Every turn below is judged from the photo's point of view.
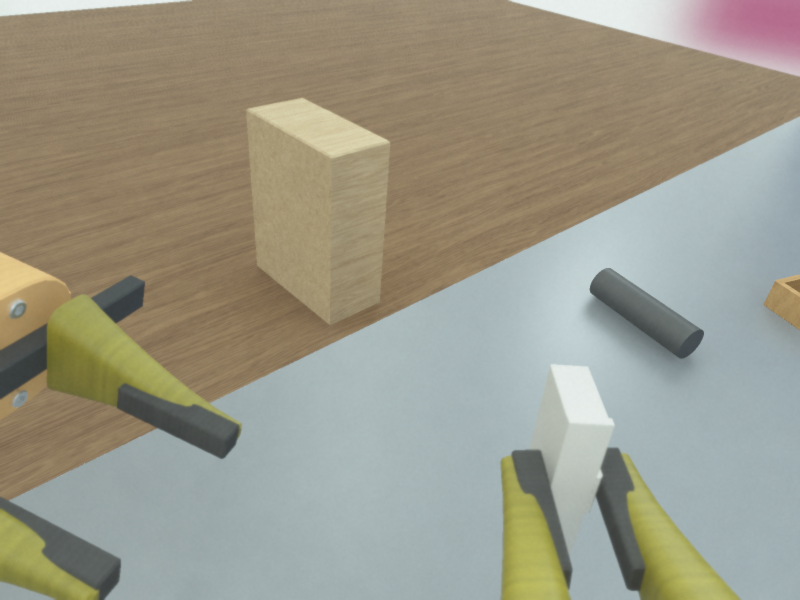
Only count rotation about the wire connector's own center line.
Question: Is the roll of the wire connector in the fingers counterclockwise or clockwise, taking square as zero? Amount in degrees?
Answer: clockwise, 6°
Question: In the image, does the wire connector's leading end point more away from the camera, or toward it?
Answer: away
